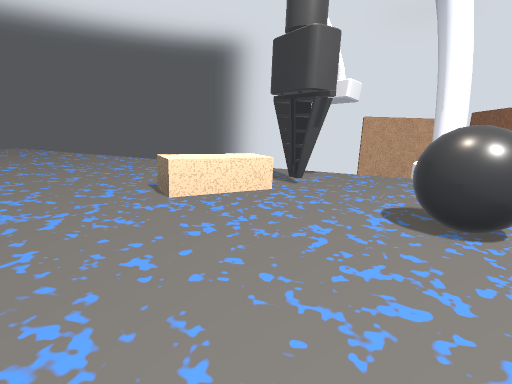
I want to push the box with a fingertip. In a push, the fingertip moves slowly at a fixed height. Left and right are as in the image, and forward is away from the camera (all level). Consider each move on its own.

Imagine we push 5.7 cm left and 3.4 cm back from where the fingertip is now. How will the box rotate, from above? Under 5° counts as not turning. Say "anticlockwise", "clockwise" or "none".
none

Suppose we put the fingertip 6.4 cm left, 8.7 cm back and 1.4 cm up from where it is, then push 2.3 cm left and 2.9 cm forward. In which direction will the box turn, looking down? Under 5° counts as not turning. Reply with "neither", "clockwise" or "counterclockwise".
neither

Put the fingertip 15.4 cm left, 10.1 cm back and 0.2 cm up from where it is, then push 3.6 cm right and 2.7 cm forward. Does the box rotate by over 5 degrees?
No

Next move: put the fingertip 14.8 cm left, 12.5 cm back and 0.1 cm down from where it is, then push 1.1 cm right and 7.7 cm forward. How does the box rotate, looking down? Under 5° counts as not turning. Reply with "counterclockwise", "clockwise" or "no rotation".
clockwise

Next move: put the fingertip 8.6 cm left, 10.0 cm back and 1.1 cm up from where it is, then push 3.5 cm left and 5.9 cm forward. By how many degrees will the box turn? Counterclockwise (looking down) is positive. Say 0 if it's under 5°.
-49

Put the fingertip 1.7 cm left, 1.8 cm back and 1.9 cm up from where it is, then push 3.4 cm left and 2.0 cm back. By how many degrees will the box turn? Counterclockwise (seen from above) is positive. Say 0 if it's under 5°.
0

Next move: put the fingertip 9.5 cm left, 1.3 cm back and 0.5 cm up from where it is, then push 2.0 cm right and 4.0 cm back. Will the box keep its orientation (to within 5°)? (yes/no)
no

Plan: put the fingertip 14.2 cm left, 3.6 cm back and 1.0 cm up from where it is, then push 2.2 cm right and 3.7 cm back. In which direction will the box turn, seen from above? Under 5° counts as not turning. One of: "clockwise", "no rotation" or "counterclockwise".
counterclockwise

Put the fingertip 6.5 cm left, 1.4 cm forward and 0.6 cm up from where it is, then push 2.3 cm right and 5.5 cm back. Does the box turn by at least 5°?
Yes
